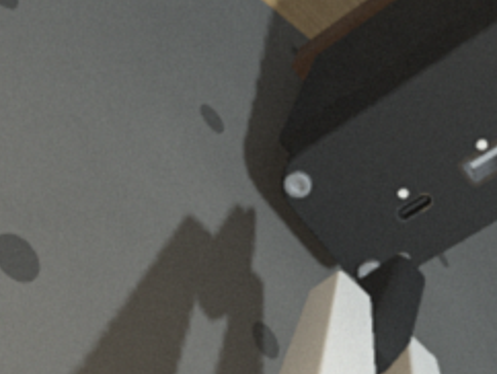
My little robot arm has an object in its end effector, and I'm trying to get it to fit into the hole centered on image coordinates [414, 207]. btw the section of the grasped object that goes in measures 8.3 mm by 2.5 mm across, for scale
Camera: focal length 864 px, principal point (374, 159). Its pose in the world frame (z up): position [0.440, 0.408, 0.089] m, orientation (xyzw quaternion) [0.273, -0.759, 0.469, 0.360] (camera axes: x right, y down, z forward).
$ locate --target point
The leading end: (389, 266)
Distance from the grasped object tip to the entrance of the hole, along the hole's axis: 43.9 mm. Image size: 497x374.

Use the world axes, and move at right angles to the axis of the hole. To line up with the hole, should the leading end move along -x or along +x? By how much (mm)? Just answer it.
-x, 11 mm
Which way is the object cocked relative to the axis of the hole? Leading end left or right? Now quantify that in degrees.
Right, 6°
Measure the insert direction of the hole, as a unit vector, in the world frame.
[0.00, -1.00, 0.00]
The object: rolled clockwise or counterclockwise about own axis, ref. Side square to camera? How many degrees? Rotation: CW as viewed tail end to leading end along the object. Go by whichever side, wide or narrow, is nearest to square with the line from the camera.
Clockwise, 35°
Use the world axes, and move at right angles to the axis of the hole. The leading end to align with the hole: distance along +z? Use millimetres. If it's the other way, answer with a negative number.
-4
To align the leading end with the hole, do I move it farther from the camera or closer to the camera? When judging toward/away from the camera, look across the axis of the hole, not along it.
Farther
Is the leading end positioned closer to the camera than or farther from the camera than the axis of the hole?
Closer
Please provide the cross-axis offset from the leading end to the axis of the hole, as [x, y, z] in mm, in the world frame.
[-10.8, 0.0, -4.3]
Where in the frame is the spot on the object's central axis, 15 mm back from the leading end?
(374, 313)
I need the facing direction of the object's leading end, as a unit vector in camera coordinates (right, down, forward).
[0.18, -0.37, 0.91]
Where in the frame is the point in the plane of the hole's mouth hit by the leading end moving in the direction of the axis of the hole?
(401, 160)
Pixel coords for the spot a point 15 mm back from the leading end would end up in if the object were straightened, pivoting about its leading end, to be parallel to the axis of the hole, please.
(383, 317)
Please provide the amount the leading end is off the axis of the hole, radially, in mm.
12 mm
